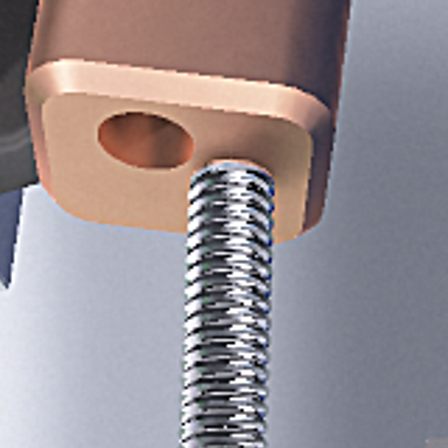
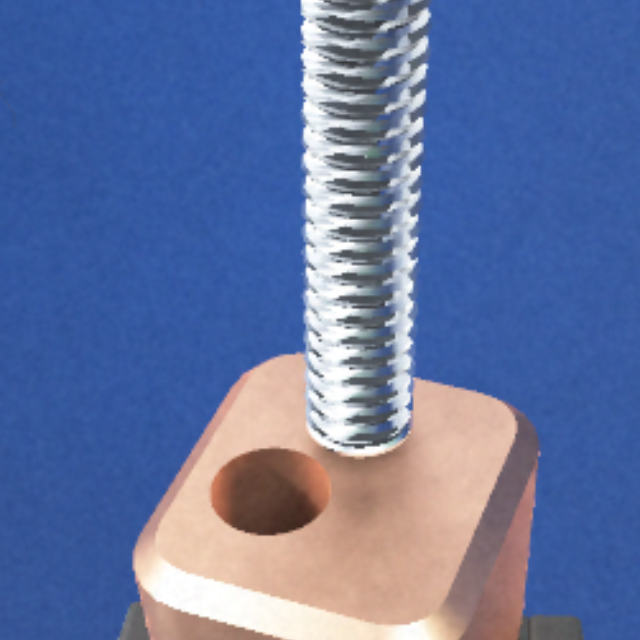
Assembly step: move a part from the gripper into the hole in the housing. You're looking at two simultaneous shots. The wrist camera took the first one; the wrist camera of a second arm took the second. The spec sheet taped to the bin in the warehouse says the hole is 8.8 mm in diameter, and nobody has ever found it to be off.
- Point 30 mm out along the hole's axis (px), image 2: [230, 110]
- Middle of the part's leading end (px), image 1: [232, 180]
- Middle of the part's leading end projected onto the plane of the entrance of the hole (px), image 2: [358, 430]
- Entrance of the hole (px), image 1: [146, 141]
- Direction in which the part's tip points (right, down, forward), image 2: [-0.02, 0.69, 0.73]
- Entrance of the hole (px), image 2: [270, 490]
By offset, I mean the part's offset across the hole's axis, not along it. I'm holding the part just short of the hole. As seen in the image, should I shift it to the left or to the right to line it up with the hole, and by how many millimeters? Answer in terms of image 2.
To the left, 6.7 mm
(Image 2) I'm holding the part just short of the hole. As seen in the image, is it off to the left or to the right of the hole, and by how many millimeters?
To the right, 6.7 mm
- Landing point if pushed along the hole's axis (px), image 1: [232, 176]
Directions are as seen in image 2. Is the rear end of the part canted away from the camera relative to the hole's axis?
Yes
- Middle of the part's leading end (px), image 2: [358, 426]
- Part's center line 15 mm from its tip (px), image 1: [226, 331]
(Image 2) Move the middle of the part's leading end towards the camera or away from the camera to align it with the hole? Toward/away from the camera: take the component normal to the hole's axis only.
Towards
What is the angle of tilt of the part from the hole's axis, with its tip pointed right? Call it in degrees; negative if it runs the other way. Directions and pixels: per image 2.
-3
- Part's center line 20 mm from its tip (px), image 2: [362, 179]
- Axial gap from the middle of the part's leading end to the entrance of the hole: 0.4 mm
